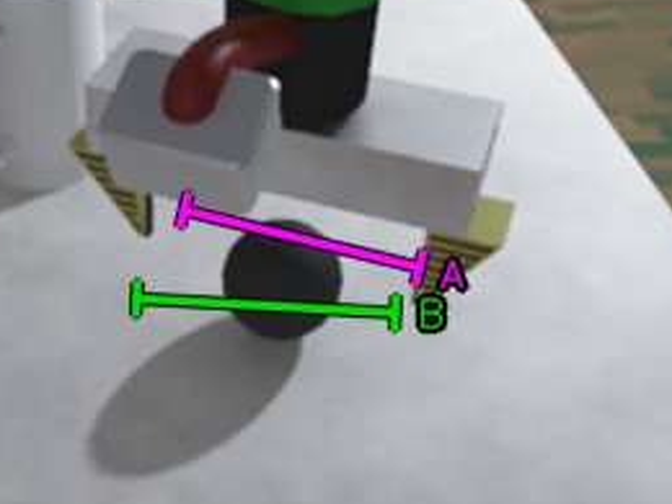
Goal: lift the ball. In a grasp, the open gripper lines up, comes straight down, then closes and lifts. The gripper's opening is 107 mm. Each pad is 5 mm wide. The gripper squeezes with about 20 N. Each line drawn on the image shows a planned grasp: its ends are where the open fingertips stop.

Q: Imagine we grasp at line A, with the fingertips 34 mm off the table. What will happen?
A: It slips out as the fingers close.
